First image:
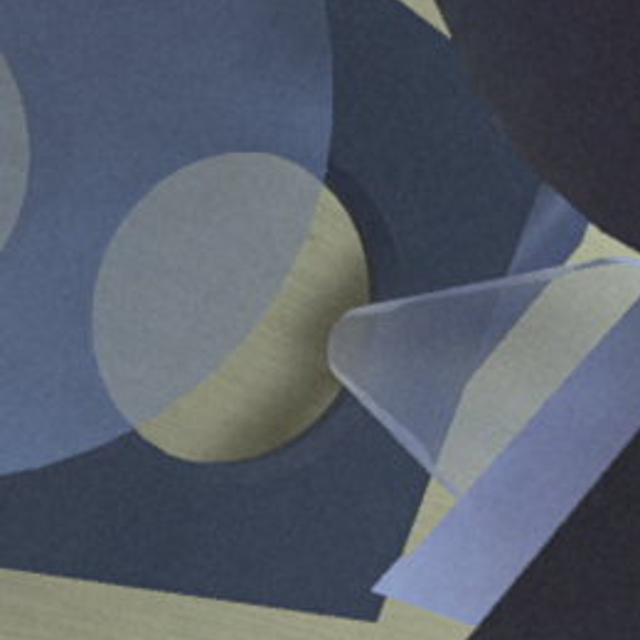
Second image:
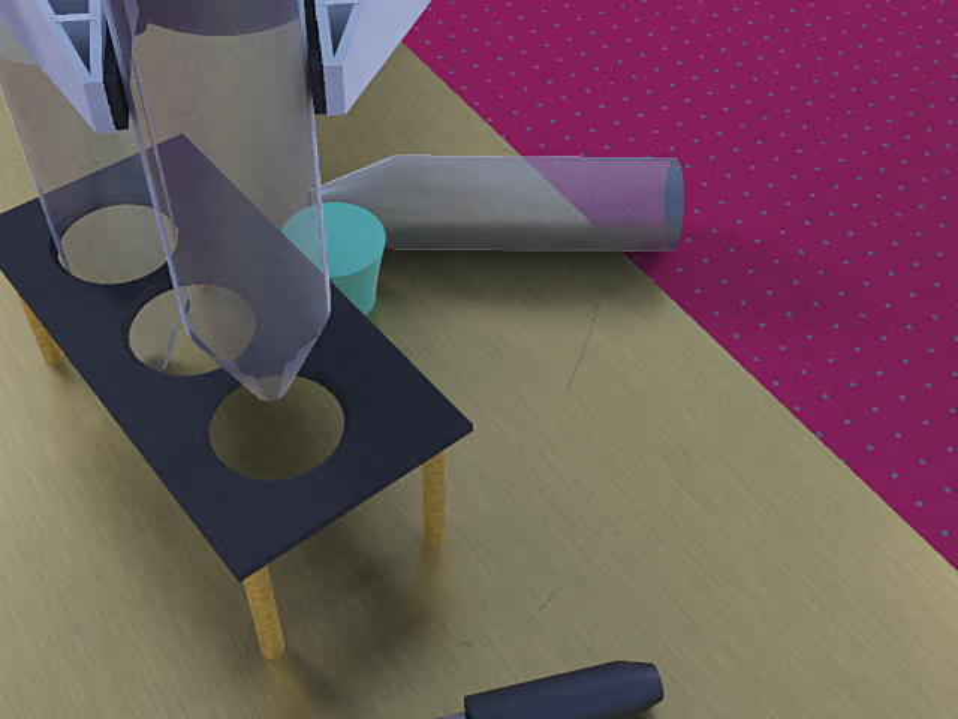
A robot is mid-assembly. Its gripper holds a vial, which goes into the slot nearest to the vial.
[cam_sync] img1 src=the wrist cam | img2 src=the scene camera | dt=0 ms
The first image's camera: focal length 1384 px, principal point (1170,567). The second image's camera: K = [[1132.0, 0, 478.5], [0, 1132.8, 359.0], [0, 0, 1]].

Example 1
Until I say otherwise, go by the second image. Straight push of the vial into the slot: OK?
Yes. It's lined up and straight, so slide it straight in.

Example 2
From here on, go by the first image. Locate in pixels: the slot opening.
(262,316)

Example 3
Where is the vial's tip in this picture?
(360,345)

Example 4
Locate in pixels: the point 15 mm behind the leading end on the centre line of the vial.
(509,391)

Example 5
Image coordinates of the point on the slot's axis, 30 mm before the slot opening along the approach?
(557,406)

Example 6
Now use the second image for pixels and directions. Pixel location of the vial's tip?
(270,387)

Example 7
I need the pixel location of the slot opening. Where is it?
(276,419)

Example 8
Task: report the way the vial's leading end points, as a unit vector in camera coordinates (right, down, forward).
[-0.04, 0.63, 0.77]

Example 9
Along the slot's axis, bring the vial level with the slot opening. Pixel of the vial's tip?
(276,419)

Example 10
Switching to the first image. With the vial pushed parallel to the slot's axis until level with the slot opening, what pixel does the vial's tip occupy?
(261,315)

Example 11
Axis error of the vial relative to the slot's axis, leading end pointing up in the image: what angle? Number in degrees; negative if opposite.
0
